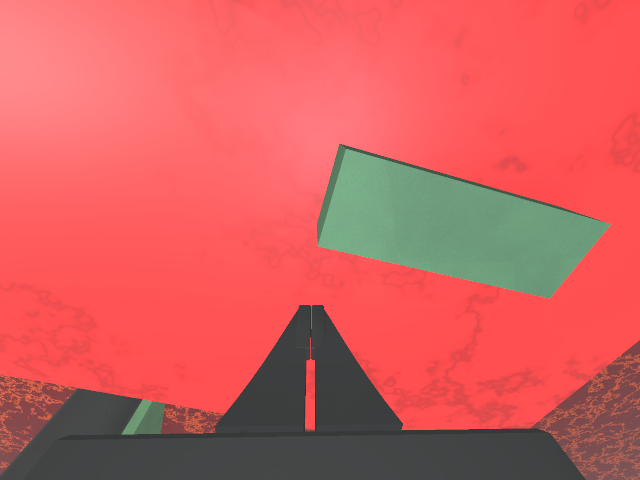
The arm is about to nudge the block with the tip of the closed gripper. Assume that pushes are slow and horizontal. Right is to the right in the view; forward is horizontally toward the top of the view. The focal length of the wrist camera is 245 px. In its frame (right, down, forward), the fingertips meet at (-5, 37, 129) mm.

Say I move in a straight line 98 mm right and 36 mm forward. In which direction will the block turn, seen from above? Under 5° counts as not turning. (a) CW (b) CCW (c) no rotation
b

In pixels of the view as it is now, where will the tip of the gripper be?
(518, 246)
